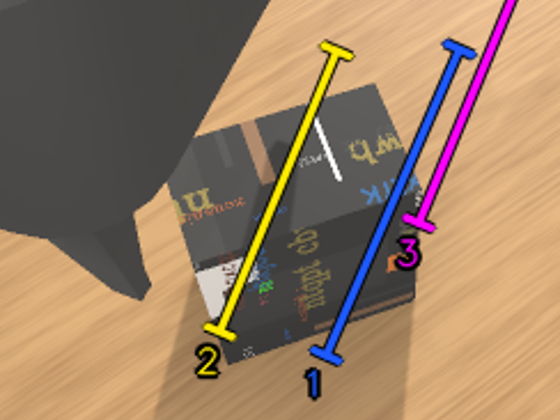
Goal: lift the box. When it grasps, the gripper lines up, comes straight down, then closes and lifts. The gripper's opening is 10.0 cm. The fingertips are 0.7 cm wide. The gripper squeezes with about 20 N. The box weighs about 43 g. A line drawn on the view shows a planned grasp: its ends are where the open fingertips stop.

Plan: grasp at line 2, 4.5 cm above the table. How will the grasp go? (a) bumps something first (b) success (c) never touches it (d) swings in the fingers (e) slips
b
